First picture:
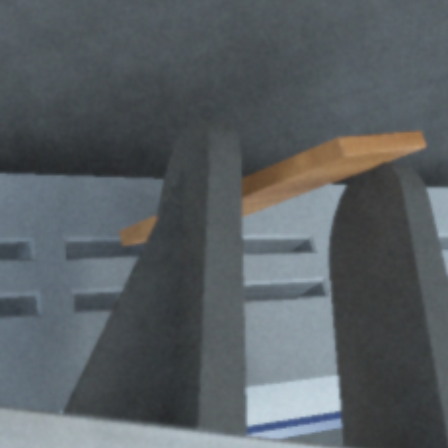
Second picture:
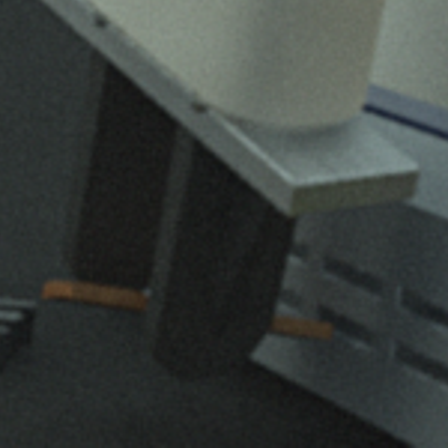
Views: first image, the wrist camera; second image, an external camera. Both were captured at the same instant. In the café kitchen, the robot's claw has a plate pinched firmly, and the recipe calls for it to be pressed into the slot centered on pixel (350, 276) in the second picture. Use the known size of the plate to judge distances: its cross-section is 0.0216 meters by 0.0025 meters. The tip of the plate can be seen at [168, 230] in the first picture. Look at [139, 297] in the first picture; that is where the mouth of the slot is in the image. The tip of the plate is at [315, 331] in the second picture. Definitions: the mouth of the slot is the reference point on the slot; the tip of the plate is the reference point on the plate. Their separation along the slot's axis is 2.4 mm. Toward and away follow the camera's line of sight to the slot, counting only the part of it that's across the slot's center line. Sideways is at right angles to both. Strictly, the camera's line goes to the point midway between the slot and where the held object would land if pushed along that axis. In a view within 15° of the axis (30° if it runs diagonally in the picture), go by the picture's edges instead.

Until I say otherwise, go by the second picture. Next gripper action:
Swing the plate's rear end 11° toward the bottom of the picture and 11° toward the viewer, pivoting on its leading end. Roll it 12° clockwise, as seen from its rear end. Shift the plate 9.0 mm toward the top of the picture and 8.8 mm toward the viewer. Then guide it straight in.

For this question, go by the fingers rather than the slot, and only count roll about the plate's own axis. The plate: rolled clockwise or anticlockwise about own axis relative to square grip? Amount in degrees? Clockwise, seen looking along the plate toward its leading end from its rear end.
Anticlockwise, 26°
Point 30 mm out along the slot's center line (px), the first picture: [230, 220]
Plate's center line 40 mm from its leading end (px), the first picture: [353, 155]
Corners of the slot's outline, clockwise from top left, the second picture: [322, 255], [381, 282], [379, 299], [321, 271]
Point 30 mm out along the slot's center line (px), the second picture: [190, 283]
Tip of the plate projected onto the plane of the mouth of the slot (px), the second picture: [327, 331]
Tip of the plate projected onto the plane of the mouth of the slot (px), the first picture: [162, 235]

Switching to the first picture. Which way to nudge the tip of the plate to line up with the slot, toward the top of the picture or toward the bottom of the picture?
Down
